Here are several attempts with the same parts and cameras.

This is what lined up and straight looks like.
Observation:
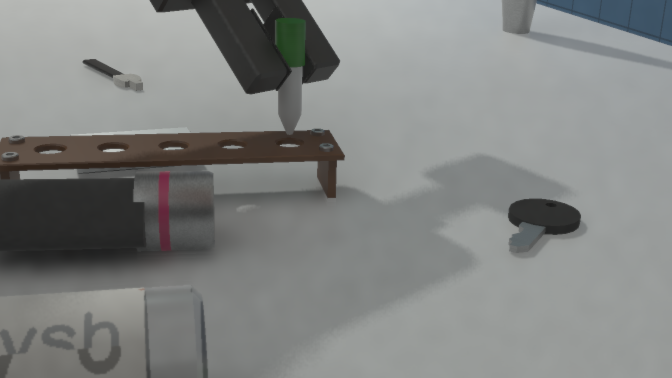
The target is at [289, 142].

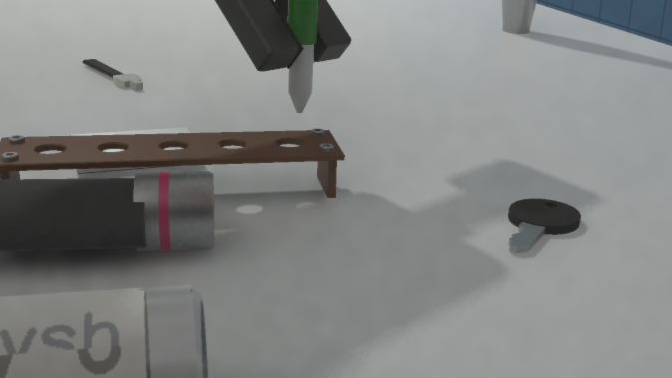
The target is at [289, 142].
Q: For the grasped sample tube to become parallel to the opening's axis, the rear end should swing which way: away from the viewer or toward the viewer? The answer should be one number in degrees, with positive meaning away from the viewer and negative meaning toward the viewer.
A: 0

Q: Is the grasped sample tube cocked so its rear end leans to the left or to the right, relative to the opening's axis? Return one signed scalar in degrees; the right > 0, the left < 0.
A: 1

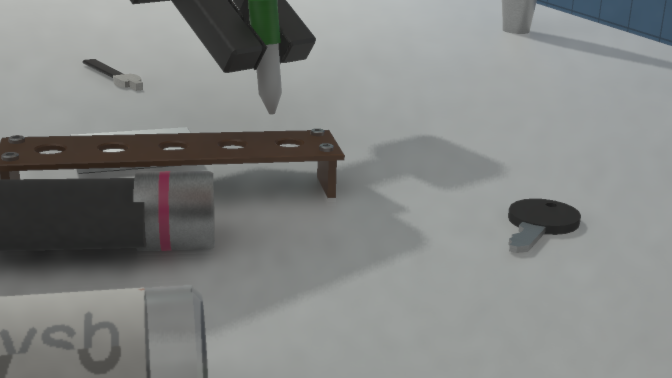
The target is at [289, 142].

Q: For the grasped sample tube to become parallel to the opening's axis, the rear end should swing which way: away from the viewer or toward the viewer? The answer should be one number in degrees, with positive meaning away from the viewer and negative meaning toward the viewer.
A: -5

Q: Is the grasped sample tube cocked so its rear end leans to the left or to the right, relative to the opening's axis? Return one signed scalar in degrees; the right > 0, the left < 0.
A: -5

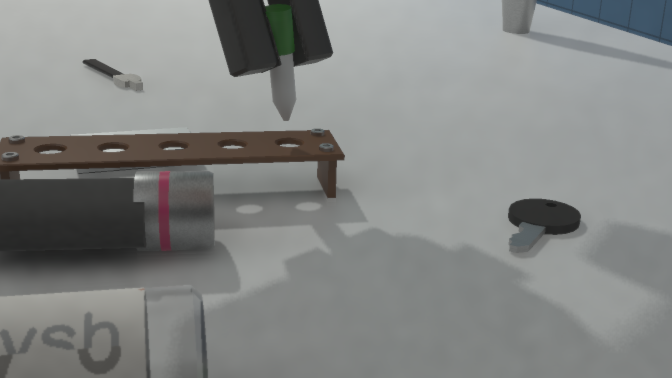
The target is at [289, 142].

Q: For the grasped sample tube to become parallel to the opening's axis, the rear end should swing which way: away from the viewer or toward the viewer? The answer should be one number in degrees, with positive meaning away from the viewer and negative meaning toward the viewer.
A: 5

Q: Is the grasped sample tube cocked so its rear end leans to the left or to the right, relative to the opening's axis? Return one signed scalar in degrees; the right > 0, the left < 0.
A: -5

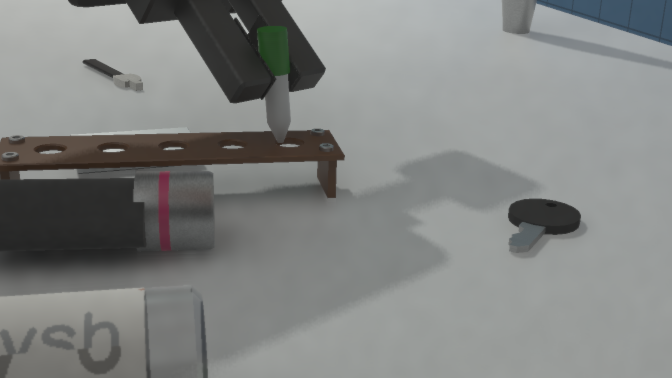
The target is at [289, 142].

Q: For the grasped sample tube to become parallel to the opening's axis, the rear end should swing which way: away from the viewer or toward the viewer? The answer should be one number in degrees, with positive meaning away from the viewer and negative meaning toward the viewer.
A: 1

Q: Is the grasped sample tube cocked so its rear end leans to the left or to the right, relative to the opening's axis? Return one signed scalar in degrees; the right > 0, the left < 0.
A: -4

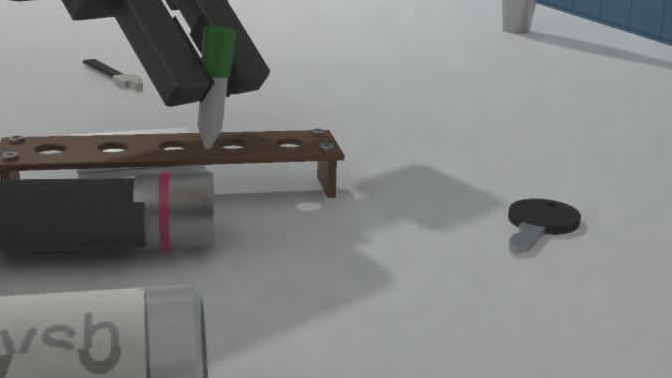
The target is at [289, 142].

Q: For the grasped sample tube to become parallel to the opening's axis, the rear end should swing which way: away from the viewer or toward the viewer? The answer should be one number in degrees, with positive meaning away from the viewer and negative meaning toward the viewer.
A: -2

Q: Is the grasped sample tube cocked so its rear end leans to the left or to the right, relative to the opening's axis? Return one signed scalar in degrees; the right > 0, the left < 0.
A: 7

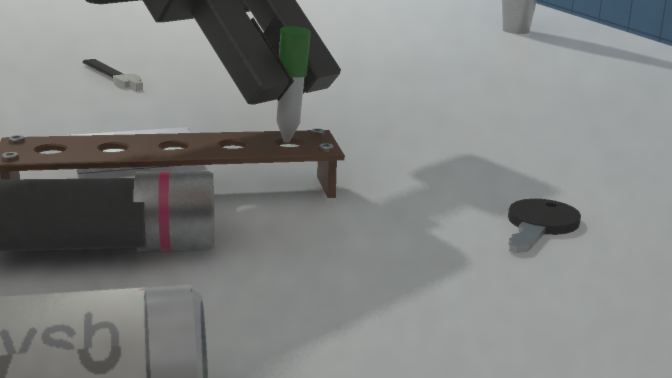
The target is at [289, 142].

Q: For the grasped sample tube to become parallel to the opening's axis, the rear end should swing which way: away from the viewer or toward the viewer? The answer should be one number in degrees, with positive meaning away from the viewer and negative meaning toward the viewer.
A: 3

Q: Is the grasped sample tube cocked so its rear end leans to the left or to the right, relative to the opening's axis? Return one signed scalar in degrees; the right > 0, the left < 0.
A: 4

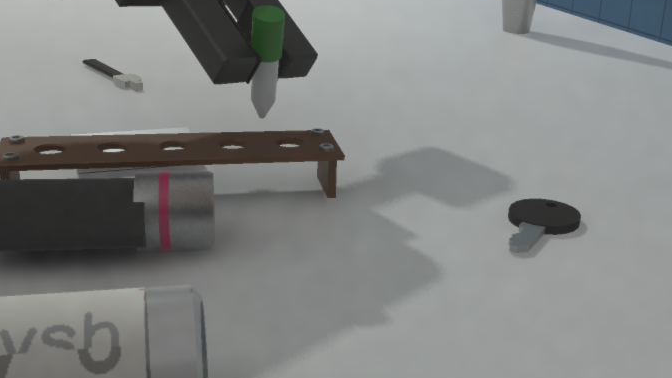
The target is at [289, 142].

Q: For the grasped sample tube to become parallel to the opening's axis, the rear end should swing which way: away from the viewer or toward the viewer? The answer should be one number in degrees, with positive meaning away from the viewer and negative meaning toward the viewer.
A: 20

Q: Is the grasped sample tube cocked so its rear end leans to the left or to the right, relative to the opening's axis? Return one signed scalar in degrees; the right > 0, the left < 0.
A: 4
